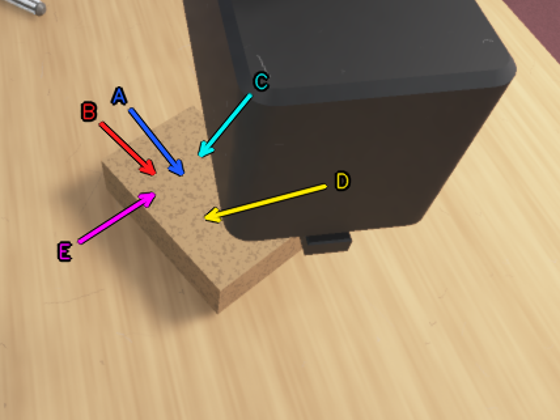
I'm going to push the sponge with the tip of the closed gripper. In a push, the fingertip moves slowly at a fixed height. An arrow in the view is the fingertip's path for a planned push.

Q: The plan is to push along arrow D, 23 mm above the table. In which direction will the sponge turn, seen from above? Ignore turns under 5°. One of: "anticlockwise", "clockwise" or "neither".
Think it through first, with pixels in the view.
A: The push goes from (324, 186) to (207, 217).
In the view, it goes mostly left.
The center of mass is at (204, 202). Projected to the push's height, it's at (204, 194).
The push's line passes below the center of mass.
Pushing left, below the center of mass, turns it clockwise.
Answer: clockwise
